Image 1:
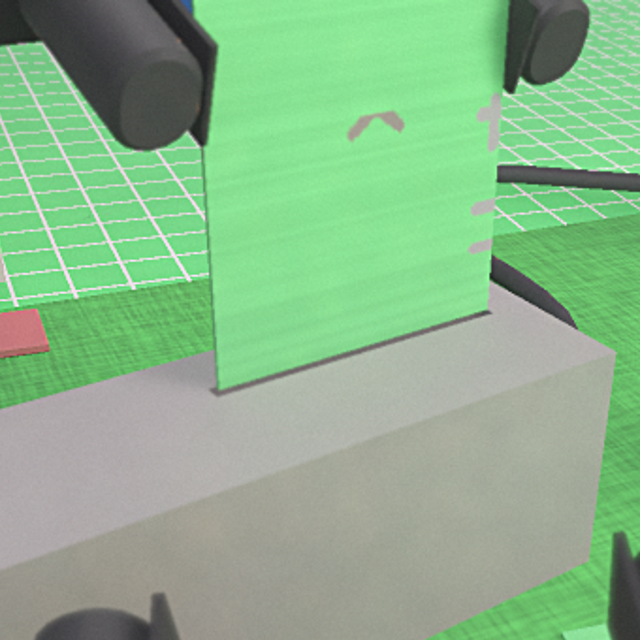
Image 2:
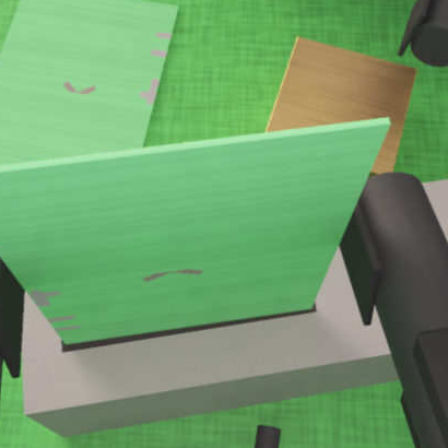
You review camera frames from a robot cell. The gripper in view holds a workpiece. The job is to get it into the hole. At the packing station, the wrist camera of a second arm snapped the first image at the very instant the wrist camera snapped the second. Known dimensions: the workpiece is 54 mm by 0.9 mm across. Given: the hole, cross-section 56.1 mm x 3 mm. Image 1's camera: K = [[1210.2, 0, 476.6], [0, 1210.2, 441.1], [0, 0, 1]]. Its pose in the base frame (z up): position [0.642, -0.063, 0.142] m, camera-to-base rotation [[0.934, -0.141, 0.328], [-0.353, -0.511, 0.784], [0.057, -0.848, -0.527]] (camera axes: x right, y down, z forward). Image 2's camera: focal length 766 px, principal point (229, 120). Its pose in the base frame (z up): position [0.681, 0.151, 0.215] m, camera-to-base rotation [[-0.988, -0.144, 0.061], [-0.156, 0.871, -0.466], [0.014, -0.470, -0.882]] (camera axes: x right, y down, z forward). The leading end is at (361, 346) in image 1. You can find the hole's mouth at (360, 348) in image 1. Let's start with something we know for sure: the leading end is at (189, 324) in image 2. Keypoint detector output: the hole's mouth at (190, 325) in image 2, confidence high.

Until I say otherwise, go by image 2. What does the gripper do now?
It's lined up and straight, so guide it straight in.
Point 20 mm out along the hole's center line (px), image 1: (361, 238)
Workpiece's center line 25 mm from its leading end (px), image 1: (362, 207)
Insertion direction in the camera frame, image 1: [-0.06, 0.85, 0.53]
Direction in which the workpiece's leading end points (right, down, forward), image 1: [-0.06, 0.84, 0.54]
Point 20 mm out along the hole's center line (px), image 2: (187, 301)
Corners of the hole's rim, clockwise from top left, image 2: (61, 338), (314, 298), (317, 311), (61, 352)
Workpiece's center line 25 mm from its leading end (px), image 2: (186, 291)
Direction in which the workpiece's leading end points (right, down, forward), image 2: [-0.02, 0.48, 0.88]
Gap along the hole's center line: 0.4 mm
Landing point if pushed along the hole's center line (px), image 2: (190, 325)
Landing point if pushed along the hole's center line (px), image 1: (361, 348)
